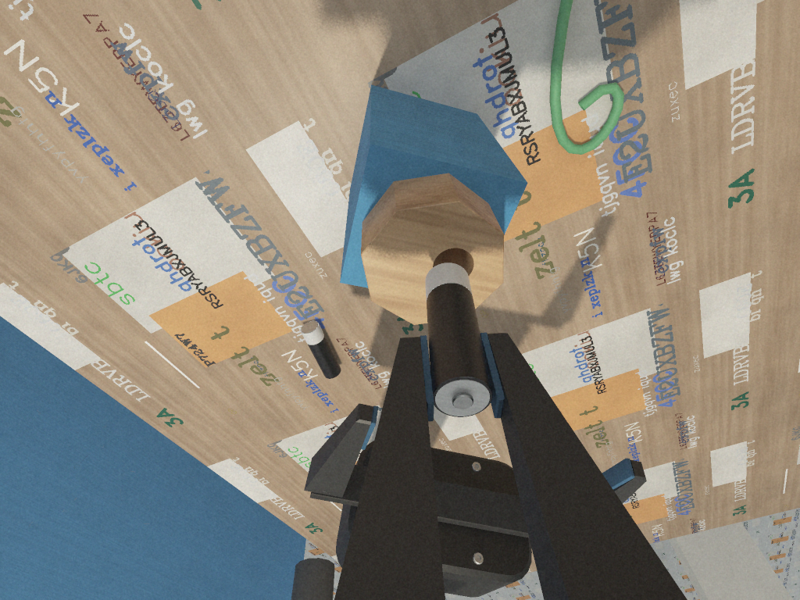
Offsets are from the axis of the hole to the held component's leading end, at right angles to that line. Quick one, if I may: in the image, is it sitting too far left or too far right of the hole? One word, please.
left
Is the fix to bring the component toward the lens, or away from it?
Away from the lens, 3.9 mm.
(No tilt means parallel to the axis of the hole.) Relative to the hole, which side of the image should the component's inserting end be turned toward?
Left
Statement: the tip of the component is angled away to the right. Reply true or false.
true
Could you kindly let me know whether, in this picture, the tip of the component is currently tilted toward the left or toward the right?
The tip is tilted toward the right.
